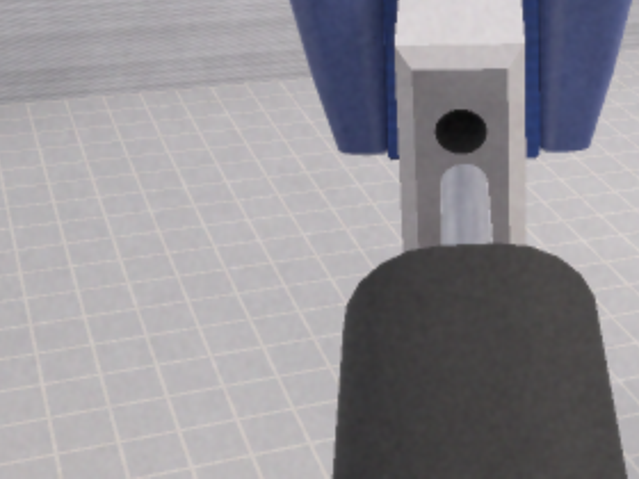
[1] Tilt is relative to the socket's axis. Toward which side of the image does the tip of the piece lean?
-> Left
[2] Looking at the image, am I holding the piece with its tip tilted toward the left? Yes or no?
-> Yes
